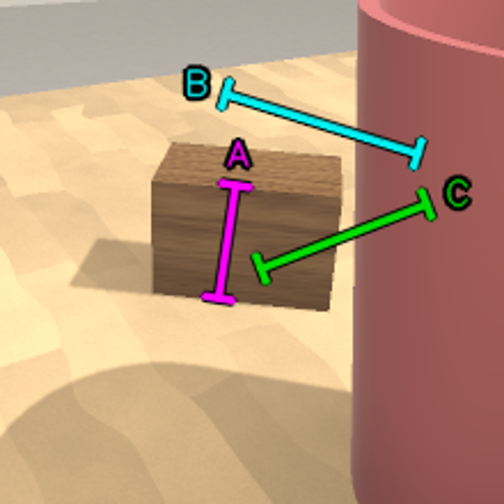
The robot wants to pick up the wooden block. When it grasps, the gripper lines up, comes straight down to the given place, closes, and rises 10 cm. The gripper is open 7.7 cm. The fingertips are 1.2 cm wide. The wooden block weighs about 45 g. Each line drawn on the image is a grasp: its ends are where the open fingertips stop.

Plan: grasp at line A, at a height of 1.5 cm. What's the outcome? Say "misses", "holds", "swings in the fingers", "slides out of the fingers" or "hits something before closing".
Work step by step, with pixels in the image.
Open fingertips: [218, 298] and [235, 185]
Way in: clear.
The fingers overlap it by 2.6 cm from their tips.
Width at the pads: 3.2 cm
Once gripped, the pads press on it head-on.
Weight: about 45 g
Center of mass: [247, 224], 0.6 cm horizontally from the middle of where it's gripped
The pads can hold that.
Answer: holds
